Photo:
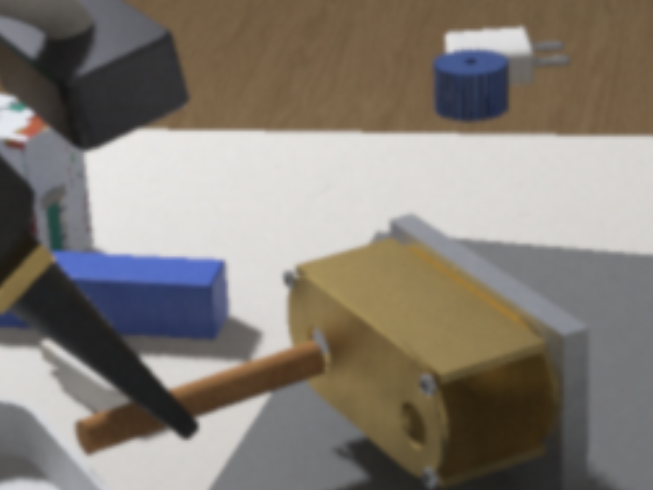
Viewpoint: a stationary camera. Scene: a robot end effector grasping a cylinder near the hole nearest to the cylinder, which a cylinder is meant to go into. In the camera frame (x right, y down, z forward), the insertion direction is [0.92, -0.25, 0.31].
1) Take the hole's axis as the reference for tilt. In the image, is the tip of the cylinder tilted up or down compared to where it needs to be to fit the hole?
up
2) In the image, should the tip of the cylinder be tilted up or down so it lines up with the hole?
down
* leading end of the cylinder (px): [316, 357]
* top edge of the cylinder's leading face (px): [310, 340]
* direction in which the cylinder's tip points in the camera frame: [0.89, -0.28, 0.36]
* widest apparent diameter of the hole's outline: 42 px
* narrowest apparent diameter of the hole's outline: 17 px
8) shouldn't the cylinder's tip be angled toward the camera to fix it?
yes
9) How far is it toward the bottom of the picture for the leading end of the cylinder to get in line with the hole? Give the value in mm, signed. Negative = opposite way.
-2.8
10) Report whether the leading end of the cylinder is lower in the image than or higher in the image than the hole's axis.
lower
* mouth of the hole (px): [317, 348]
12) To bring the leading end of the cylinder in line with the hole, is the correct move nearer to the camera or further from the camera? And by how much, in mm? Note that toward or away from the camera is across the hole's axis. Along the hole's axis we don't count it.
1.9 mm nearer
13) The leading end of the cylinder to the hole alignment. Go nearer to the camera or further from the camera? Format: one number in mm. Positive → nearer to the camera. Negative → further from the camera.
1.9
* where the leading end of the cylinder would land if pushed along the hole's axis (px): [317, 357]
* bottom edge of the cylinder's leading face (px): [322, 374]
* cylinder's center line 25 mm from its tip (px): [249, 380]
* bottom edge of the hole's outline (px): [323, 368]
